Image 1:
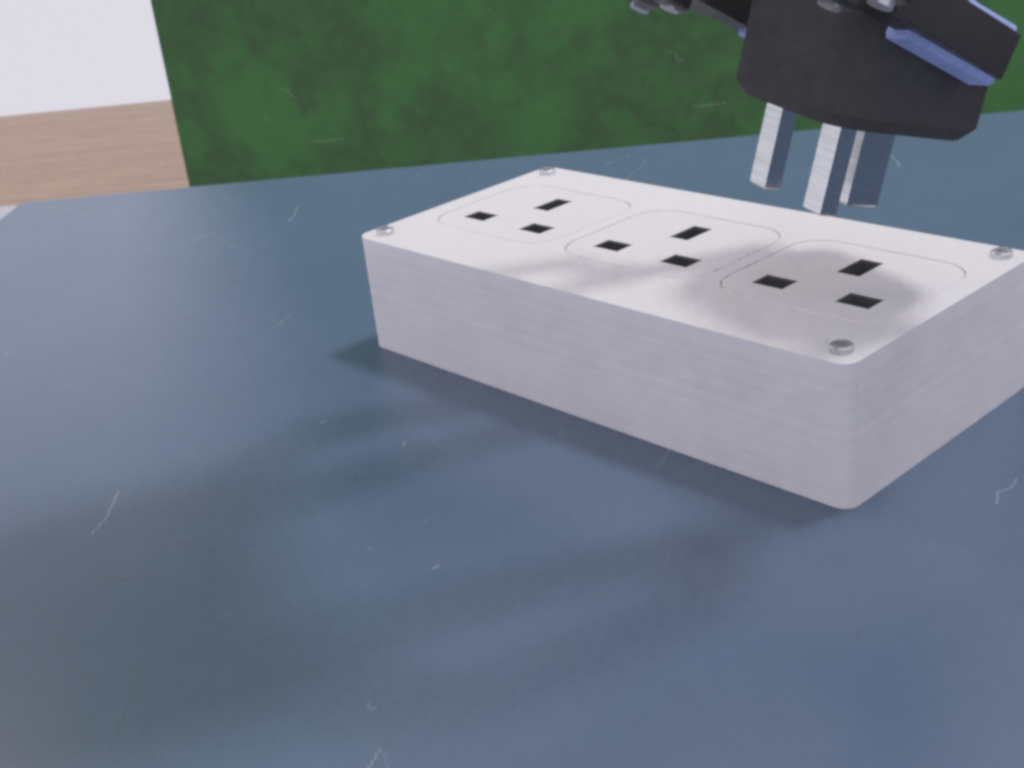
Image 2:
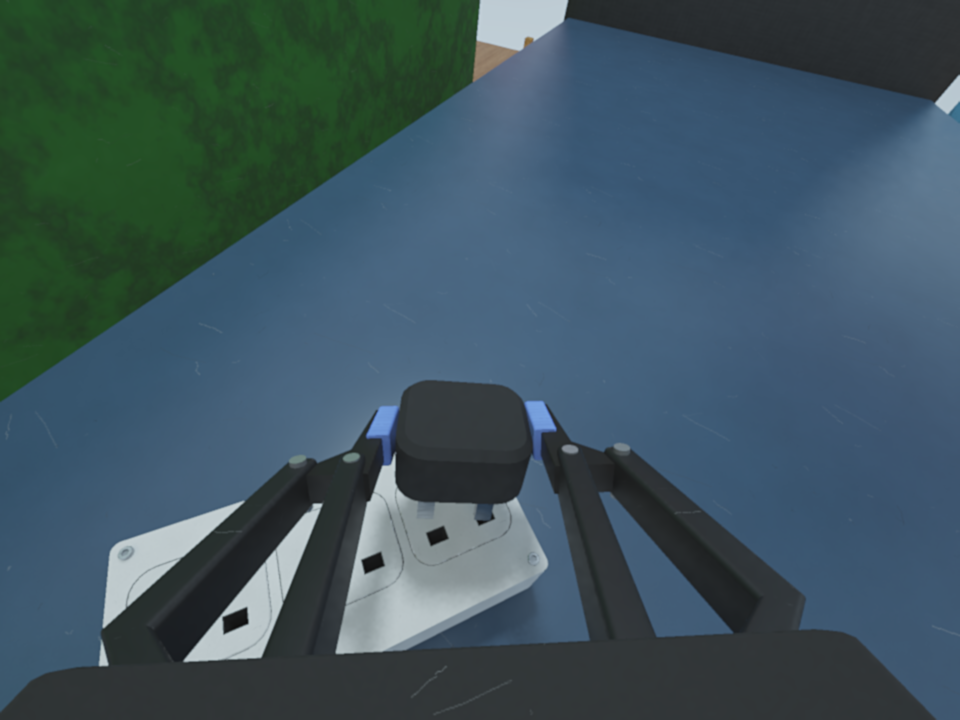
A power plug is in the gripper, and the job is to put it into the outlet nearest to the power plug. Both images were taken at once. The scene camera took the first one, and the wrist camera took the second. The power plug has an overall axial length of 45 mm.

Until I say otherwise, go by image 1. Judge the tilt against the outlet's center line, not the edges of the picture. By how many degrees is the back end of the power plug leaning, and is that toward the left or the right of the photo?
14°, toward the right.

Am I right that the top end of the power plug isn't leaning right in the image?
No

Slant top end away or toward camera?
toward

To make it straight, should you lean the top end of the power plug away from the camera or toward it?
toward

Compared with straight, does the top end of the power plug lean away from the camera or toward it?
away

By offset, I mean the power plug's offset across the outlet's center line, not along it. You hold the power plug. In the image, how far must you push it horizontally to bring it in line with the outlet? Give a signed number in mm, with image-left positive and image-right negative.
-2.8 mm
